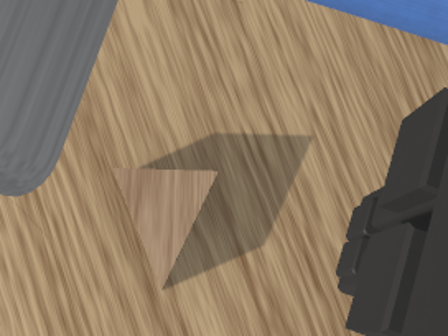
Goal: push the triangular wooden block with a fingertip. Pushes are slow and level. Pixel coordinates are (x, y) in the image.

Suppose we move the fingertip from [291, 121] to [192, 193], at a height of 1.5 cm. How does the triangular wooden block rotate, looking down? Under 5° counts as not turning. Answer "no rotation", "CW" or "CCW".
no rotation
